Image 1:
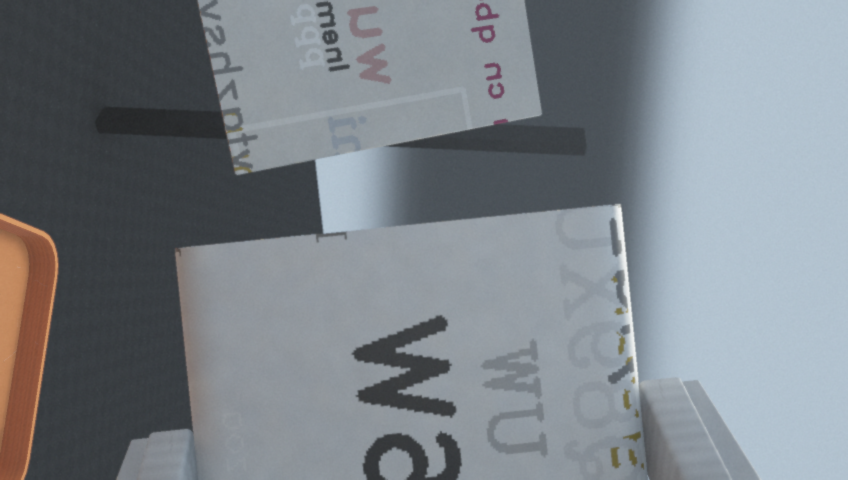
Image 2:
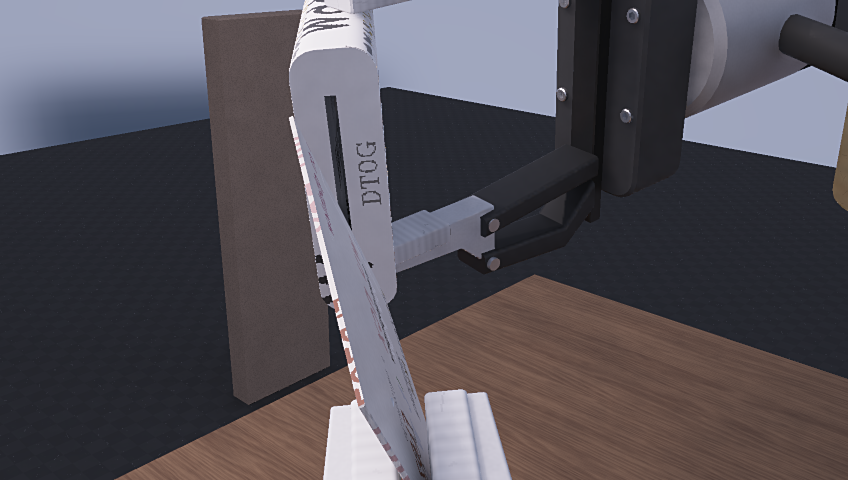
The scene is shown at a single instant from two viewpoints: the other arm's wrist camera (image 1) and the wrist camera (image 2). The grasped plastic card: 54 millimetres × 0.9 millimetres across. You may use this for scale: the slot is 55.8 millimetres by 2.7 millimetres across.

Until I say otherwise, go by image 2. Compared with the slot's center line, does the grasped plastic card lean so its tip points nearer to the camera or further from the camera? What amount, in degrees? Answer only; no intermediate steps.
nearer, 4°
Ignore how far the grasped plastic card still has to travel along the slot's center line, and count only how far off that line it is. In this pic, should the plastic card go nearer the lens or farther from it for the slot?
Farther
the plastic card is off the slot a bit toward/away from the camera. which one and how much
toward, 4 mm
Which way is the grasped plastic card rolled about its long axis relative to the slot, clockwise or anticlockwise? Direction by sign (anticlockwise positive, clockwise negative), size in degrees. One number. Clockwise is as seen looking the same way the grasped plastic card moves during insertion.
17
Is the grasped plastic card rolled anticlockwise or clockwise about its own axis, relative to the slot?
anticlockwise
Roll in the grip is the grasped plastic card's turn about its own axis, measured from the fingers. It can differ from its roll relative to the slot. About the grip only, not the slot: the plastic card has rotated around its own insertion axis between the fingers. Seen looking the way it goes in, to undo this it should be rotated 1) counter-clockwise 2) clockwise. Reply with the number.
2
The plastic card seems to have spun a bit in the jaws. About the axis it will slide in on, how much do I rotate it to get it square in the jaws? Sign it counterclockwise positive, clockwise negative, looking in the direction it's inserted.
-17°
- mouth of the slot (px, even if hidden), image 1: (379, 229)
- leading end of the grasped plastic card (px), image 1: (397, 143)
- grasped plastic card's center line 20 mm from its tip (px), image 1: (375, 21)
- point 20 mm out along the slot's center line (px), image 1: (367, 109)
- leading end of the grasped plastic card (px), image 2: (340, 213)
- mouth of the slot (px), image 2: (343, 203)
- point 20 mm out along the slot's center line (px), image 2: (342, 243)
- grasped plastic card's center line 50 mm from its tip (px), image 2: (382, 356)
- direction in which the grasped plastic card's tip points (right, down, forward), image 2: [-0.24, -0.54, 0.81]
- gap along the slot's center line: 14 mm
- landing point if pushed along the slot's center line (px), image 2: (341, 186)
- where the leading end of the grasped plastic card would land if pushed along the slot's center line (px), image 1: (406, 226)
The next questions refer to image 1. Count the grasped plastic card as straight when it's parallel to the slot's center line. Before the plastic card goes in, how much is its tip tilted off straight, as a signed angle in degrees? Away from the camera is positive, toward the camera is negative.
+9°
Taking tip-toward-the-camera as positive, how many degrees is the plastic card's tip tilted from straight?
-9 degrees
